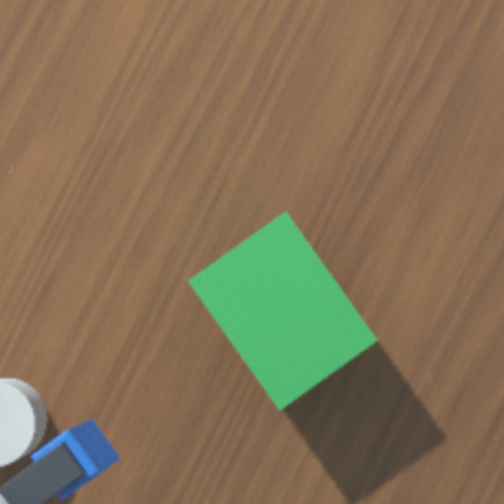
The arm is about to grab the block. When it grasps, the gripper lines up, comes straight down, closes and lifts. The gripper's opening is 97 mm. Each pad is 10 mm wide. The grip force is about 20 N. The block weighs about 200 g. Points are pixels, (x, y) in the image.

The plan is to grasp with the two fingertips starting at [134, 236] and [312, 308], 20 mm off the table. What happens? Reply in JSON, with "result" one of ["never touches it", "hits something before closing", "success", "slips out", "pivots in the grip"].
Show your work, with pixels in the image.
Way in: a finger hits the block at [318, 301].
Answer: {"result": "hits something before closing"}
